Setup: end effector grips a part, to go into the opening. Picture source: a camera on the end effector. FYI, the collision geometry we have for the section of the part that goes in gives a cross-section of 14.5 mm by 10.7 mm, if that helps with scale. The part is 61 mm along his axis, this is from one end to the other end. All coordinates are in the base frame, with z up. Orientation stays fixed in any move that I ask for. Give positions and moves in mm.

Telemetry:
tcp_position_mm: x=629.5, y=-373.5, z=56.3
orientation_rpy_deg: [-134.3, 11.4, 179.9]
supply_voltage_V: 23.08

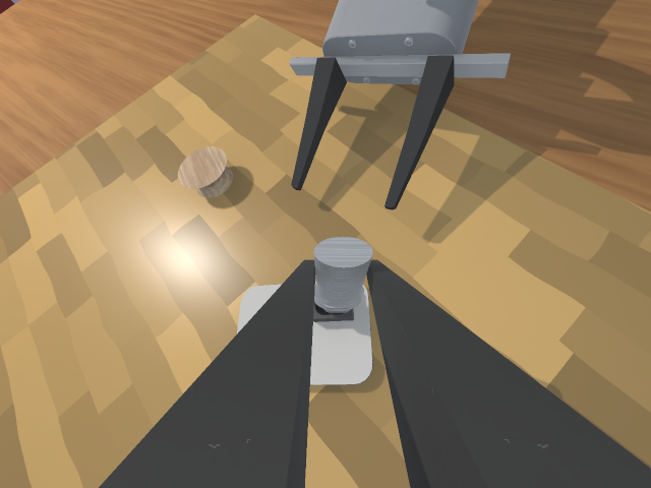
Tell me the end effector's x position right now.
629.5
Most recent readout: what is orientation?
[-134.3, 11.4, 179.9]
